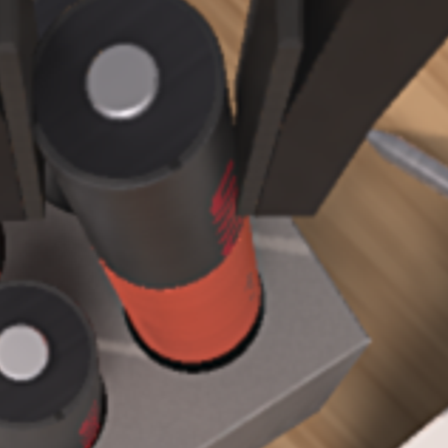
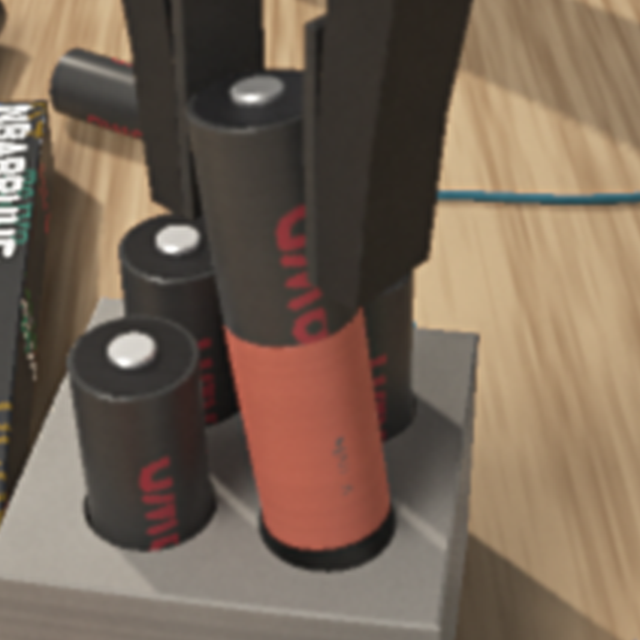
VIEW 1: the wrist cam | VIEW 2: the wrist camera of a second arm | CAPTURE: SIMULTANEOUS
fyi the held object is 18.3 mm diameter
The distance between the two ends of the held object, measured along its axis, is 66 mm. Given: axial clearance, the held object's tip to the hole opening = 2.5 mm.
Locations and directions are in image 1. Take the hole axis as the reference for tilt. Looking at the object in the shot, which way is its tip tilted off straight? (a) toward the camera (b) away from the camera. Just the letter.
b

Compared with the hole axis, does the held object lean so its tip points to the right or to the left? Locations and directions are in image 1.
Right

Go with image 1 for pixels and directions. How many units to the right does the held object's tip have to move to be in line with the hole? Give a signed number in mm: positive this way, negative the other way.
0.1

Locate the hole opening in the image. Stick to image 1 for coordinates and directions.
[194, 302]

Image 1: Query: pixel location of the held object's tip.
[194, 296]

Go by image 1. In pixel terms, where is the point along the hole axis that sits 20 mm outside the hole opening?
[203, 255]

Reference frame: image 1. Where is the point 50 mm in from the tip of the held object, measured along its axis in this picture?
[146, 152]

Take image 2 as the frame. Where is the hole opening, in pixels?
[327, 522]

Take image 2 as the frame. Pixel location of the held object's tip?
[327, 509]

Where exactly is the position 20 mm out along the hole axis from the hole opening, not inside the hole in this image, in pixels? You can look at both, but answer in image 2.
[324, 418]

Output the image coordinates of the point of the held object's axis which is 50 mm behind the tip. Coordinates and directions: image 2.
[274, 203]

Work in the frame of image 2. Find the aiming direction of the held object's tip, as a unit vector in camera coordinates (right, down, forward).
[0.06, 0.86, 0.51]

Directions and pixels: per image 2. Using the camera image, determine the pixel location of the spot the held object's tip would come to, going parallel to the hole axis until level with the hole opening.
[327, 521]

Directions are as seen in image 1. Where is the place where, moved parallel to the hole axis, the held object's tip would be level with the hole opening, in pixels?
[193, 301]
